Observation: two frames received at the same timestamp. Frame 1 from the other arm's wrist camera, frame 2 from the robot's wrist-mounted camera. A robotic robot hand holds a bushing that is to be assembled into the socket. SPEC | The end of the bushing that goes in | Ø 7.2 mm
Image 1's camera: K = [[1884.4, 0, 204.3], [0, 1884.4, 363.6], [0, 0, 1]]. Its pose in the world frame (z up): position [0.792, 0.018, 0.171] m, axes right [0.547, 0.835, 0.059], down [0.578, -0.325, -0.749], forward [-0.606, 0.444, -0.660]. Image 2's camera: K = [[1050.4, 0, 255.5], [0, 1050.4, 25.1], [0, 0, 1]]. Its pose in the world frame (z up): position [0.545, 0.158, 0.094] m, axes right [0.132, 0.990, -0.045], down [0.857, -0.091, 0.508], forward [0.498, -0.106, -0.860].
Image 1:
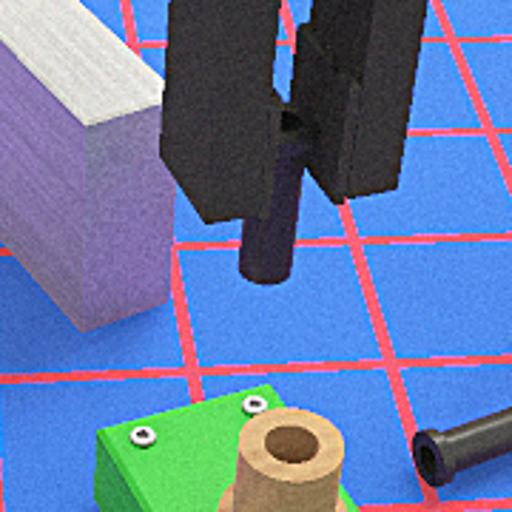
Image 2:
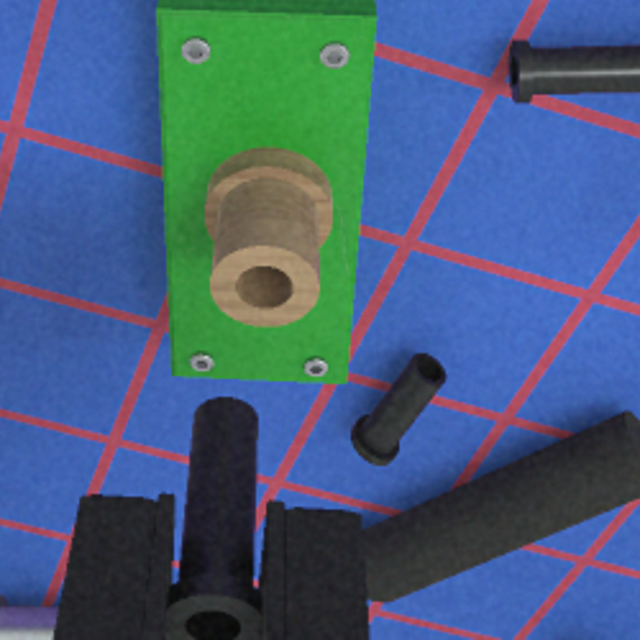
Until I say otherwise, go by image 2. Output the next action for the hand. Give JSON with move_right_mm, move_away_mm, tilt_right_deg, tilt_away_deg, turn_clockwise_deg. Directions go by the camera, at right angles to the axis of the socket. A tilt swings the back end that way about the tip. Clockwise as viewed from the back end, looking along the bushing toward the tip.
{"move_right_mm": 3.6, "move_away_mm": 6.6, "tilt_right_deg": -1, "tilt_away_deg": 1, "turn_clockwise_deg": 0}
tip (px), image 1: (264, 268)
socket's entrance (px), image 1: (291, 443)
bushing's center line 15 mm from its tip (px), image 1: (275, 174)
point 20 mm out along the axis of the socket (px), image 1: (305, 335)
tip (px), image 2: (225, 419)
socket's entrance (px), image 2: (264, 287)
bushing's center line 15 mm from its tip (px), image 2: (218, 546)
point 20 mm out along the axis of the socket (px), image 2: (258, 409)
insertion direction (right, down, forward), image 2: [0.05, -0.51, 0.86]
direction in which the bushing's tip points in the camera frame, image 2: [0.03, -0.49, 0.87]
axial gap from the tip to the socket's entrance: 2.71 cm
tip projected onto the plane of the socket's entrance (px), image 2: (240, 248)
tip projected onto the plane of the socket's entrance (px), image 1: (249, 418)
